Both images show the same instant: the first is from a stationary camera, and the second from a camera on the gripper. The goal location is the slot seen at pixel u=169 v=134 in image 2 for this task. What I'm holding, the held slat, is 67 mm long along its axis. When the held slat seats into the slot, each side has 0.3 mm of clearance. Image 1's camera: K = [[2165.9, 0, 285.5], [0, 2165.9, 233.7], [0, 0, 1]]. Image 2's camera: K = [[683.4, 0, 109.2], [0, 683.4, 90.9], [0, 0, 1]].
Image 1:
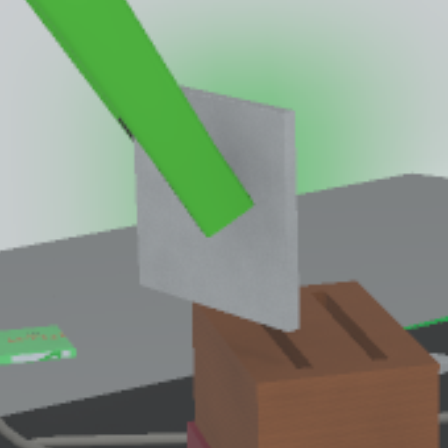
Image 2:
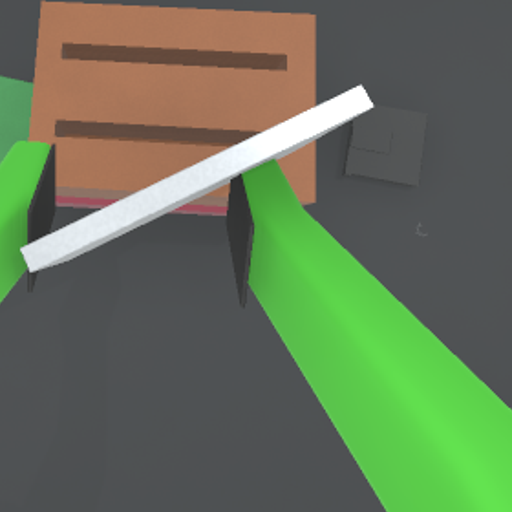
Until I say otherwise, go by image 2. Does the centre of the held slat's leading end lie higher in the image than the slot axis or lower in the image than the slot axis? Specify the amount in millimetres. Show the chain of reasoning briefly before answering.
Leading end at (177, 198), slot at (169, 134)
Gap along the axis ≈ 11.3 mm
Pushed straight in, it lands at (175, 200)
Its miss has a component of 66.1 px toward the bottom of the picture
Scale that way ≈ 3.43 px/mm
Offset = 66.1 / 3.43 = 19.3 mm
=> 19.3 mm lower
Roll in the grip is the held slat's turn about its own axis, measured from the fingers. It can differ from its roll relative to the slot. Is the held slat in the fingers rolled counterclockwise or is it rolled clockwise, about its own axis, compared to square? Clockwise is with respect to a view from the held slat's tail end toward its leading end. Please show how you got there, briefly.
Across its leading end, its midline runs from (174, 190) to (181, 205)
Square in the fingers, that would run from (178, 189) to (177, 206)
So it's rolled about 29° counterclockwise
=> Counterclockwise
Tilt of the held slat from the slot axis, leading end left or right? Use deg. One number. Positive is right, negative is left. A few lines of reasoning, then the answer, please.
Leading end at (177, 198)
50 mm back along its center line: (191, 184)
If it were straight, that would be at (191, 181)
The difference has a component of 0.2 px left
At about 4.98 px/mm, that's 0.2 / 4.98 = 0.0 mm
Its tail end leans asin(0.0 / 50) = 0° that way
=> 0
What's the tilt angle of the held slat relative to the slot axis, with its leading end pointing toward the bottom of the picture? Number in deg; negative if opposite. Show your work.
Leading end at (177, 198)
50 mm back along its center line: (191, 184)
If it were straight, that would be at (191, 181)
The difference has a component of 2.6 px toward the bottom of the picture
At about 4.99 px/mm, that's 2.6 / 4.99 = 0.5 mm
Its tail end leans asin(0.5 / 50) = 1° that way, so its leading end points toward the top of the picture
=> -1
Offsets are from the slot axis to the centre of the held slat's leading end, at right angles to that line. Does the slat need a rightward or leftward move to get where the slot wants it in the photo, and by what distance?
Leftward, 1.4 mm
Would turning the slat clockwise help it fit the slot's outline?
Yes.
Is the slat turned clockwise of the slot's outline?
No.
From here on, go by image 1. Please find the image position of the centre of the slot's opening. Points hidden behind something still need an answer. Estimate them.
(275, 331)
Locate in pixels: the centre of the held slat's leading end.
(217, 306)
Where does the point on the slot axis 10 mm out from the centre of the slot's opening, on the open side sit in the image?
(274, 301)
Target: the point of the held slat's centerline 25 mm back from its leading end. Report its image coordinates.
(214, 229)
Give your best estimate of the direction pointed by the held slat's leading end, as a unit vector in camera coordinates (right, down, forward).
[0.02, 0.96, 0.29]
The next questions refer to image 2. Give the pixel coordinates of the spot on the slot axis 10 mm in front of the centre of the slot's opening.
(171, 129)
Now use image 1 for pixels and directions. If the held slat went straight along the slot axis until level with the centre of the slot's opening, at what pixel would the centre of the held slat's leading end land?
(217, 340)
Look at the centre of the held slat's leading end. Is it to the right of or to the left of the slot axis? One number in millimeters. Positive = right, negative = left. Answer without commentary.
-17.9
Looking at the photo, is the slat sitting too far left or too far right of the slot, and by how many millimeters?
Too far left, 17.9 mm
